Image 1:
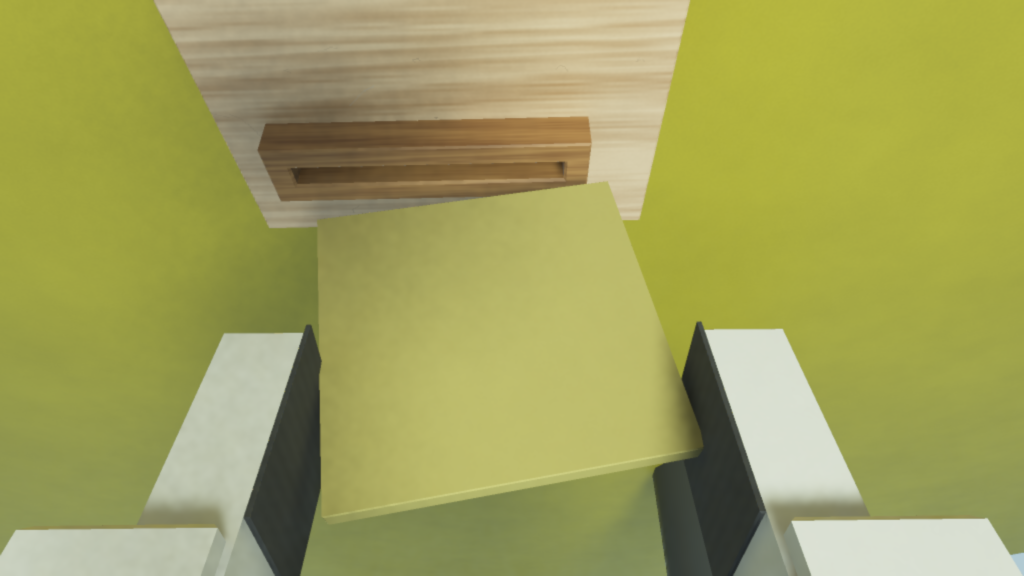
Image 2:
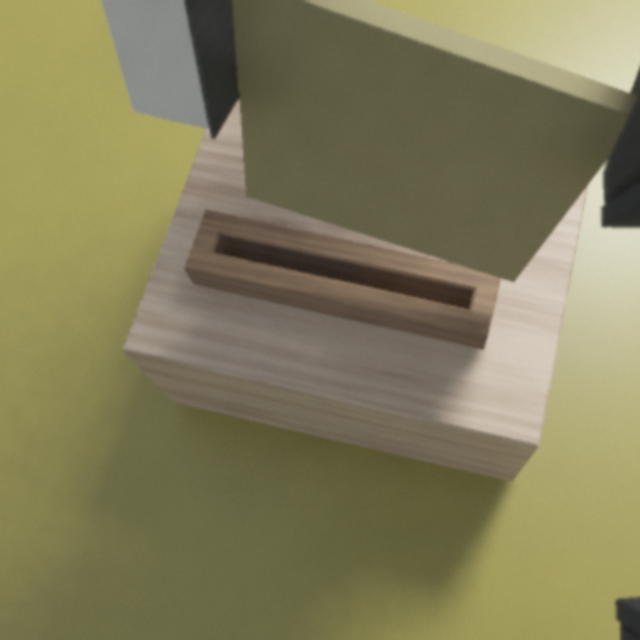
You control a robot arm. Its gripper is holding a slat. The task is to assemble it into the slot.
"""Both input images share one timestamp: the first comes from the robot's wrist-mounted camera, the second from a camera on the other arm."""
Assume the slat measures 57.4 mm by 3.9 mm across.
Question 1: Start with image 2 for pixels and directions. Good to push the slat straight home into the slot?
Not yet. Swing the slat's rear end 9 degrees to the left and 3 degrees further from the camera, pivoting on its leading end. Move the slat 9.6 mm to the left and 1.0 mm nearer to the camera. Then guide it straight in.
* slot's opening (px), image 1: (428, 174)
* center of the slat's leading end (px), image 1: (466, 205)
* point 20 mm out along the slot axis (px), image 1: (423, 247)
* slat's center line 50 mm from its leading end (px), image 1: (512, 444)
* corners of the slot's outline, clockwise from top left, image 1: (290, 169), (564, 163), (563, 179), (296, 185)
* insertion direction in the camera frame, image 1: [-0.02, -0.82, 0.57]
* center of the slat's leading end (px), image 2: (384, 232)
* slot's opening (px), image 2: (343, 270)
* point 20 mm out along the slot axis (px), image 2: (335, 223)
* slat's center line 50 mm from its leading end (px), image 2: (433, 70)
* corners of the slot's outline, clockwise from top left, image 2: (220, 232), (474, 288), (469, 308), (213, 251)
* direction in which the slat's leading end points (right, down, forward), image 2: [-0.17, 0.25, 0.95]
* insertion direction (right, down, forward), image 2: [-0.01, 0.30, 0.95]
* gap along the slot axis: 12.9 mm
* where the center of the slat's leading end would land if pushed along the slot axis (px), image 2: (385, 262)
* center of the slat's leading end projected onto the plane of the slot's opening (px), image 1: (467, 159)
